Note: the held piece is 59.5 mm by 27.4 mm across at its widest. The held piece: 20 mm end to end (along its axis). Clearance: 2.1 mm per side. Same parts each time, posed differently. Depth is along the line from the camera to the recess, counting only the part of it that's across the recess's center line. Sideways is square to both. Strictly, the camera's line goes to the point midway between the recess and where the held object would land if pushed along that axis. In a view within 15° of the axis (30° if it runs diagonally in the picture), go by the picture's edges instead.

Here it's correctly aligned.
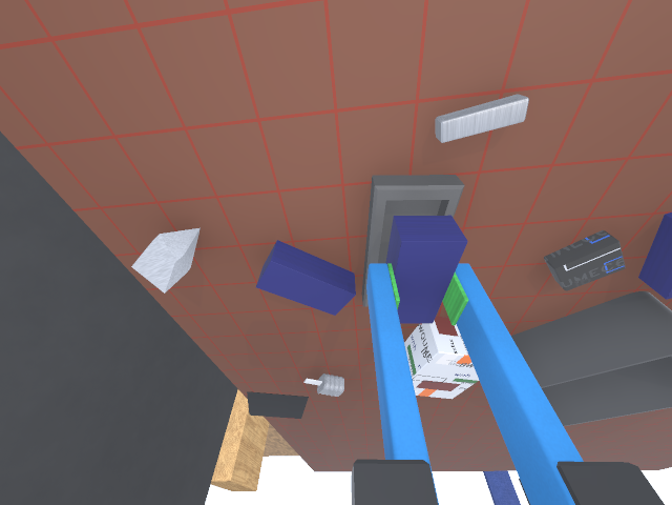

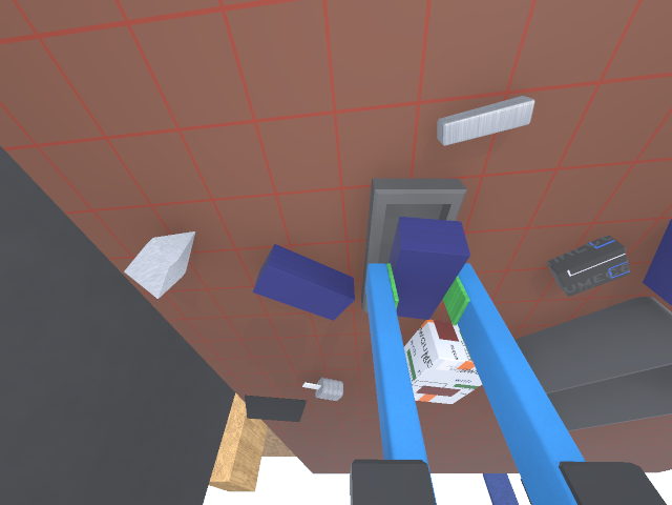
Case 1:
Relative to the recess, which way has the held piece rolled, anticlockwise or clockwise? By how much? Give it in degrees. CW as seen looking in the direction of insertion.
Clockwise, 1°

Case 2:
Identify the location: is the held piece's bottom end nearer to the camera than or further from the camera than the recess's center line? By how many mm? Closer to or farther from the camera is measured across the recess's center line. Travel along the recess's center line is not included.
Nearer, 0.4 mm

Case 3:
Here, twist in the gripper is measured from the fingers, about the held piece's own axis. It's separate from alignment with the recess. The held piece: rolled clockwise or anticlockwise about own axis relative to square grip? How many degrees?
0°

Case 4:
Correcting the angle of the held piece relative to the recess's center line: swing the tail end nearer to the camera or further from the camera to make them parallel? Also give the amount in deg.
Nearer, 6°
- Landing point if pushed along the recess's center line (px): (412, 251)
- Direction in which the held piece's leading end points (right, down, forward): [0.14, -0.76, 0.64]
